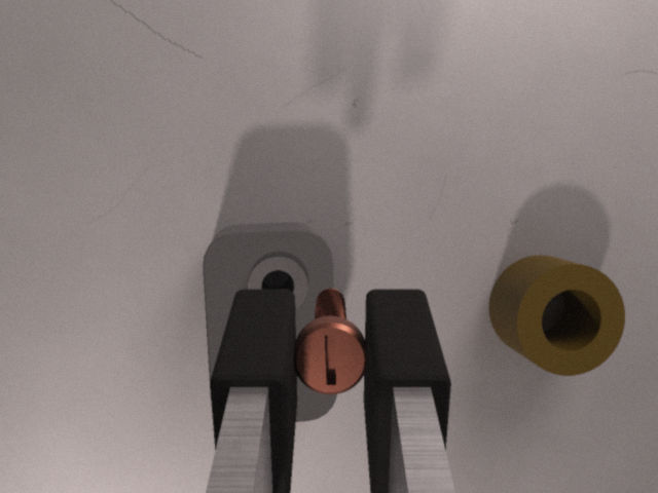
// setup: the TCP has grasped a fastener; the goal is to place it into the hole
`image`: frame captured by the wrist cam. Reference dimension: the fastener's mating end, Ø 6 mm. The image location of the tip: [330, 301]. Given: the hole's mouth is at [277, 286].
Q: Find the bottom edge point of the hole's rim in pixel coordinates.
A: [278, 302]

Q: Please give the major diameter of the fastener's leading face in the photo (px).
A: 29

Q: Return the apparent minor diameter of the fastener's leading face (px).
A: 27

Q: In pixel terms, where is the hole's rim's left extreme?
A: [261, 286]

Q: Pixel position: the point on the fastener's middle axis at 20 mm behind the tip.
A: [330, 331]

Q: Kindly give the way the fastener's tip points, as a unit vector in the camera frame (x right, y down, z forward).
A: [0.00, -0.16, 0.99]

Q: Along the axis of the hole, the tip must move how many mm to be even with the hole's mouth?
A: Hard to tell from nearly end-on: roughly 6 to 22 mm. A side view would settle it.

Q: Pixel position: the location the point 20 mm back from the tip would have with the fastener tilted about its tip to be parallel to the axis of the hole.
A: [343, 323]

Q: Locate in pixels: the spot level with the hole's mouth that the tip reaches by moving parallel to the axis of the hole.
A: [323, 290]

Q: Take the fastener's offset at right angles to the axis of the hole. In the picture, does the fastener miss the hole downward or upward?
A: It misses downward in the picture.

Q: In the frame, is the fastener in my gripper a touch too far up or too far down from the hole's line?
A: down

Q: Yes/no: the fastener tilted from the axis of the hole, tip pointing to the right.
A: Yes

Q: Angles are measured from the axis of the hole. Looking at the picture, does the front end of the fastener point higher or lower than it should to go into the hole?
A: higher

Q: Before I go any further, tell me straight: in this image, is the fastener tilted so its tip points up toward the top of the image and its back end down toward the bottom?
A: Yes
